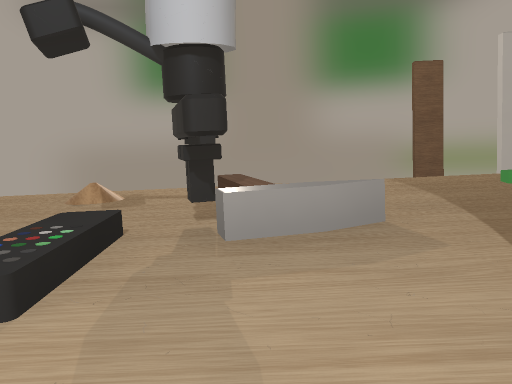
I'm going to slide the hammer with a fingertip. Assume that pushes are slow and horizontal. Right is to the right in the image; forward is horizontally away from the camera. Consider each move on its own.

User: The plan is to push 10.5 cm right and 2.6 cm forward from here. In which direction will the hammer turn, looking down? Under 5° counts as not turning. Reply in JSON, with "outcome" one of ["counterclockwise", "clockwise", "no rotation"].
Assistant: {"outcome": "clockwise"}

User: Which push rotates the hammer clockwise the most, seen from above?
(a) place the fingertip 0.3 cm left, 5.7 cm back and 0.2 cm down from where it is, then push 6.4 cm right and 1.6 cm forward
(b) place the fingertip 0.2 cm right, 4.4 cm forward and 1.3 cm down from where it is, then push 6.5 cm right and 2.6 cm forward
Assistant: (b)

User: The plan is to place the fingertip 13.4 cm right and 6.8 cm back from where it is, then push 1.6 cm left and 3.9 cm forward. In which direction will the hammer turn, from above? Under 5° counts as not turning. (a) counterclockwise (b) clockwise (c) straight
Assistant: a

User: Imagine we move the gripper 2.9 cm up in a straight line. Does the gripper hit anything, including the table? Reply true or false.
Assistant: false

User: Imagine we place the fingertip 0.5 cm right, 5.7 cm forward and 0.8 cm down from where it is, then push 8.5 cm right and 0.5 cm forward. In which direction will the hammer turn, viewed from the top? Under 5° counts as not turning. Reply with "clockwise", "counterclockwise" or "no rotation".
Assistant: clockwise

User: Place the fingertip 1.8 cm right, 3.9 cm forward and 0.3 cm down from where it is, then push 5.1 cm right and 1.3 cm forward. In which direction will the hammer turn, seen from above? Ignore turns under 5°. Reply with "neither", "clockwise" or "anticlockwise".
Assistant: clockwise

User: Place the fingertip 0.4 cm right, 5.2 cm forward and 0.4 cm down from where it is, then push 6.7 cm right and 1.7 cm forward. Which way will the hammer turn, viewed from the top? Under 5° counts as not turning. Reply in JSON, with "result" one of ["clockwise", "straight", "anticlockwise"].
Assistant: {"result": "clockwise"}

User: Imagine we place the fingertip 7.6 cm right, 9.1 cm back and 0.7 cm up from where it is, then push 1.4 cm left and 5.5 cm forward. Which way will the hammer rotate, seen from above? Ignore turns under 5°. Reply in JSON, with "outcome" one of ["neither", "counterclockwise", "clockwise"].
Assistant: {"outcome": "neither"}
